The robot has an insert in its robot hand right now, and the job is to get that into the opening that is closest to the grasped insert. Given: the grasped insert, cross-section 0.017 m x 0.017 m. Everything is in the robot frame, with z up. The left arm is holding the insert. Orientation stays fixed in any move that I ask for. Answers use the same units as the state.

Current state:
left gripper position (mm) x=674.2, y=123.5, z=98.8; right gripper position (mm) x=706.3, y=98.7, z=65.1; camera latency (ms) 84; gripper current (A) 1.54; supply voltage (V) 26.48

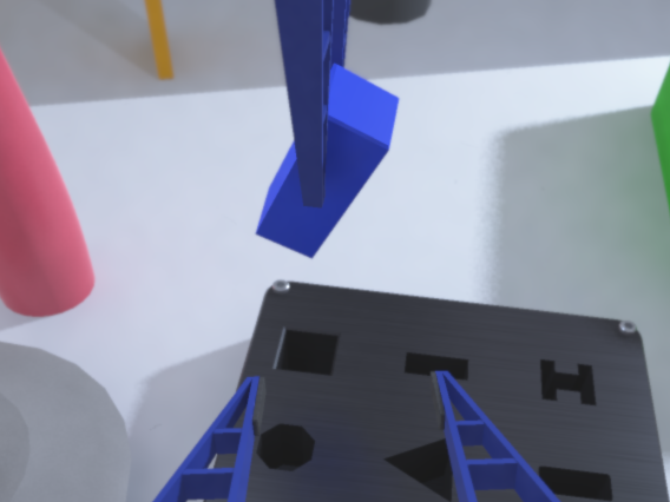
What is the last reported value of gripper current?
1.54 A
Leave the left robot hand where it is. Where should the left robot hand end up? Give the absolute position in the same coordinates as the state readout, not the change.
x=674.2, y=123.5, z=98.8
